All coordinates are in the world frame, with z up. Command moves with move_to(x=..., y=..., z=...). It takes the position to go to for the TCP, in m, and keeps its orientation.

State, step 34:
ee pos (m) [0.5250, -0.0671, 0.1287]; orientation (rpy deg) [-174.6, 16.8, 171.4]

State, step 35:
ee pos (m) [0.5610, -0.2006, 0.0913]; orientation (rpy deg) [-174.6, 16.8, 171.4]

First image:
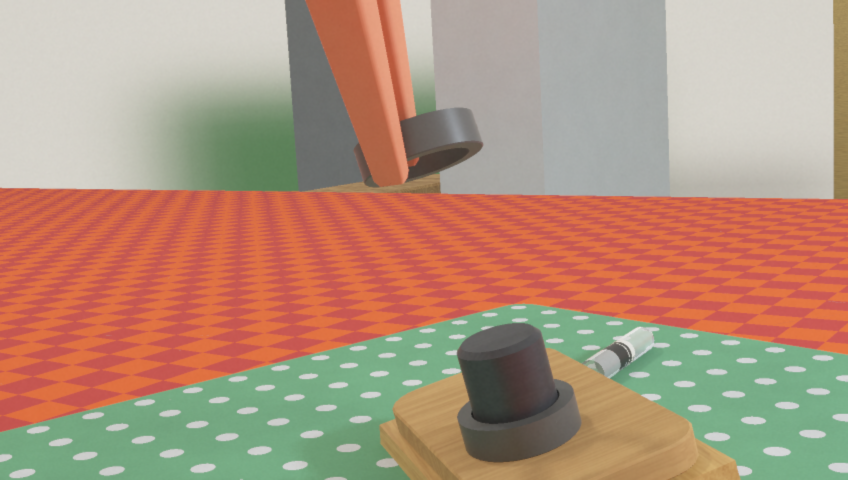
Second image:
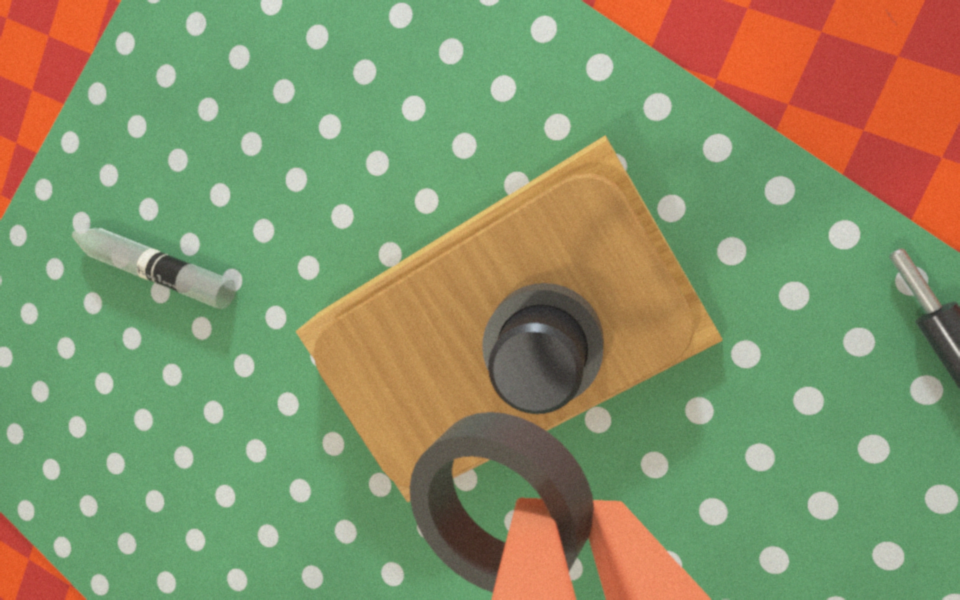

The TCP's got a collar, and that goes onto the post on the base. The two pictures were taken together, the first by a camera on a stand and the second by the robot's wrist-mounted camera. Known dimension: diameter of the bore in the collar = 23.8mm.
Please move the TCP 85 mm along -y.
move_to(x=0.5610, y=-0.2856, z=0.0913)
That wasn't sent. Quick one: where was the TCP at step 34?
[0.5250, -0.0671, 0.1287]
